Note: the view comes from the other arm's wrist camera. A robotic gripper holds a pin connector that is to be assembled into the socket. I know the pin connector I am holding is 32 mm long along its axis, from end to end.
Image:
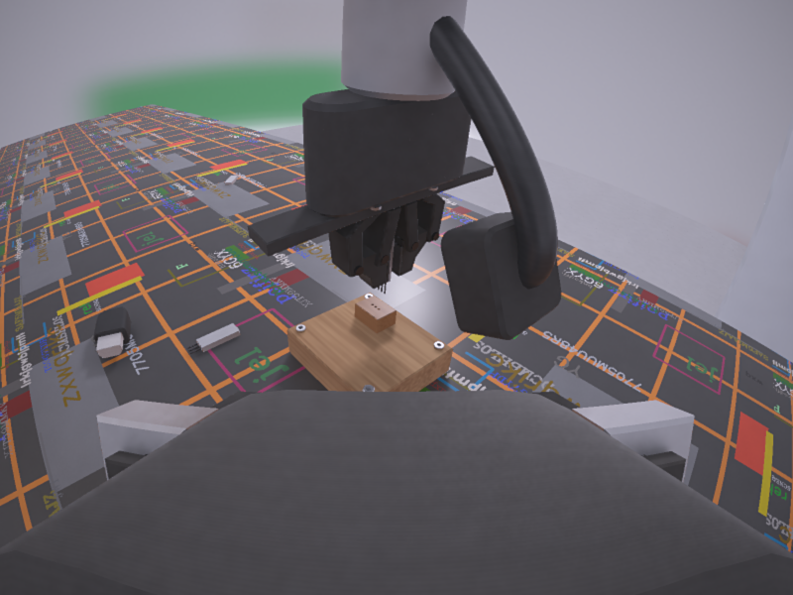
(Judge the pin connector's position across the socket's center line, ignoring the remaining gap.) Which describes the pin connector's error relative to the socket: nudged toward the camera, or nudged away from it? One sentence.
It's nudged away from the camera.

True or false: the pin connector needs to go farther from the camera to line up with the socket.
False

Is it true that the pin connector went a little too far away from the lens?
Yes

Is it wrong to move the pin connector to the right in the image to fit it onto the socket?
Yes

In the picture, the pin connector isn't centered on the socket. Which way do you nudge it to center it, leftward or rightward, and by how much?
Leftward, 2.6 mm

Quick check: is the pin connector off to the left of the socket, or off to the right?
It's off to the right.
